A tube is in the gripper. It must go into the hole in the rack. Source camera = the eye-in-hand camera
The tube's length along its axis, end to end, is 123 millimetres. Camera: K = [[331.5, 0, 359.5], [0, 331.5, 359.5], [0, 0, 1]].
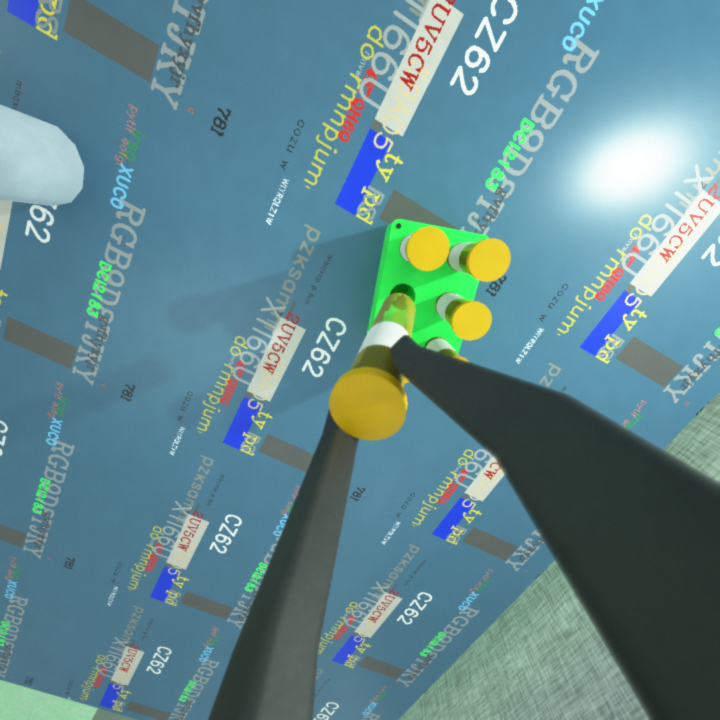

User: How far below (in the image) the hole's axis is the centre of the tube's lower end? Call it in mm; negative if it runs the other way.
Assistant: -2.2
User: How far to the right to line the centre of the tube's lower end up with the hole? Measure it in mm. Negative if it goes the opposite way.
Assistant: 11.4
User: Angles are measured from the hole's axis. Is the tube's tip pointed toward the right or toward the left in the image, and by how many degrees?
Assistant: Toward the right, 11°
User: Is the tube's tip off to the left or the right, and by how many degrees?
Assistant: The right, 11°
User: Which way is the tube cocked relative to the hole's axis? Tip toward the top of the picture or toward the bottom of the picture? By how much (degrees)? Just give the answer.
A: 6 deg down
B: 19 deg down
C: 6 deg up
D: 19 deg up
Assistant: C
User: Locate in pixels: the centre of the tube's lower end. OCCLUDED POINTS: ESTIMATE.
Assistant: (398, 309)
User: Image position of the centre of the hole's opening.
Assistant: (402, 297)
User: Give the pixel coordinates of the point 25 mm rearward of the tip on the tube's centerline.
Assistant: (394, 320)
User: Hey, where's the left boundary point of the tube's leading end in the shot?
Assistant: (383, 308)
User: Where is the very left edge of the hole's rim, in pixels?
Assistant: (389, 297)
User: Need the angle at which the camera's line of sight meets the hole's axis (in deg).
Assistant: 11
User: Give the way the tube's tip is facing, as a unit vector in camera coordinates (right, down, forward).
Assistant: [0.19, -0.42, 0.89]
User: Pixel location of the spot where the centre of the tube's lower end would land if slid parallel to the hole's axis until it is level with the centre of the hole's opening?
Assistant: (389, 294)
